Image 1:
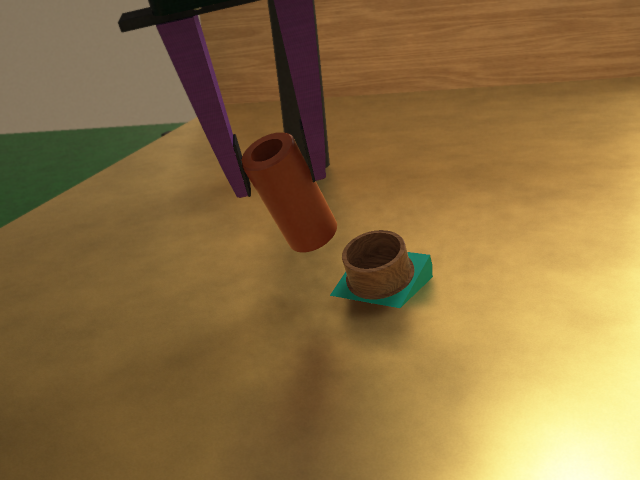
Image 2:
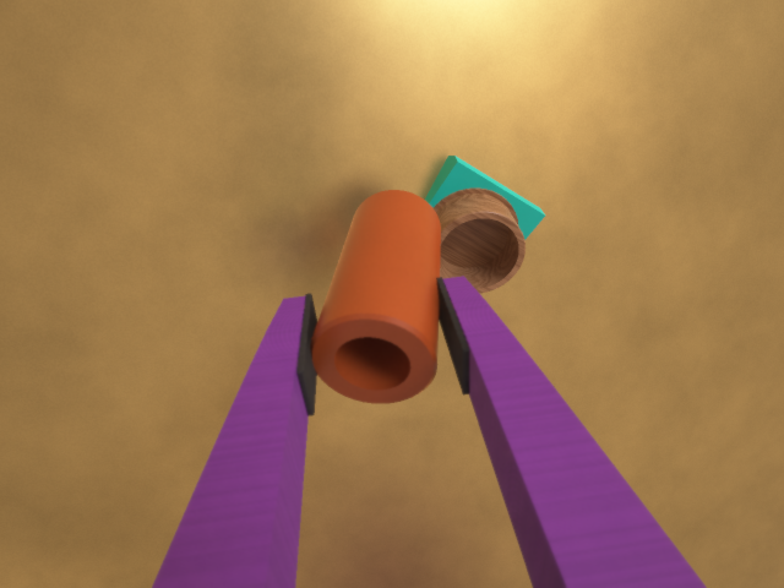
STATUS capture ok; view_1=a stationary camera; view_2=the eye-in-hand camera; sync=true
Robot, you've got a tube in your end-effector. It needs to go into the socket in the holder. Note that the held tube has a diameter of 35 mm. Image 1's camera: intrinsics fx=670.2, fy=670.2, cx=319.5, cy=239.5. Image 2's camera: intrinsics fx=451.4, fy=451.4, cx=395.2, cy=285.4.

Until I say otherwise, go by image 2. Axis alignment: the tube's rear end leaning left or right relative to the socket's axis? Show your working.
Tip at (396, 230)
50 mm back along its center line: (381, 314)
If it were straight, that would be at (401, 305)
The difference has a component of 22.7 px left
At about 3.27 px/mm, that's 22.7 / 3.27 = 6.9 mm
Its rear end leans asin(6.9 / 50) = 8° that way, so its tip points right
Final answer: Left

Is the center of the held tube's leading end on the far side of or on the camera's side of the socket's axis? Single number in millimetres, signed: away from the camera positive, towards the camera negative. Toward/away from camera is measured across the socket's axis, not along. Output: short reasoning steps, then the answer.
Image 2: tip at (396, 230), socket at (478, 255)
Image 1: tip at (312, 232), socket at (373, 250)
Let g be the gap along the axis, d the offset away from image 2's camera, and s the offset to the right in image 2
s ≈ -30.6 mm
In image 2 it looks -20.4 mm out along the axis: 0.53 g + 0.84 d + 0.12 s = -20.4
In image 1 it looks 21.8 mm out along the axis: 0.79 g - 0.61 d + 0.12 s = 21.8
Solving: g = 11.3 mm, d = -27.1 mm
Final answer: -27.1

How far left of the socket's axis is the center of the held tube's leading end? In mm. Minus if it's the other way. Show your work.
Tip at (396, 230), socket at (478, 255)
Gap along the axis ≈ 11.5 mm
Pushed straight in, it lands at (395, 218)
Its miss has a component of 72.2 px left
Scale that way ≈ 2.36 px/mm
Offset = 72.2 / 2.36 = 30.6 mm
Final answer: +30.6

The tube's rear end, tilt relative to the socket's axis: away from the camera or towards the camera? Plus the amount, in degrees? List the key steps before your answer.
Tip at (396, 230)
50 mm back along its center line: (381, 314)
If it were straight, that would be at (401, 305)
The difference has a component of 5.3 px away from the camera
At about 2.7 px/mm, that's 5.3 / 2.7 = 2.0 mm
Its rear end leans asin(2.0 / 50) = 2° that way, so its tip points towards the camera
Final answer: Away, 2°
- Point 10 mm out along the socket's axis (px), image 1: (369, 238)
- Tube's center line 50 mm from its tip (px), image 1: (281, 176)
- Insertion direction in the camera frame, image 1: [0.26, 0.77, 0.59]
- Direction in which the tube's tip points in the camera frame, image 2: [0.09, -0.61, 0.79]
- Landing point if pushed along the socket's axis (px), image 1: (317, 246)
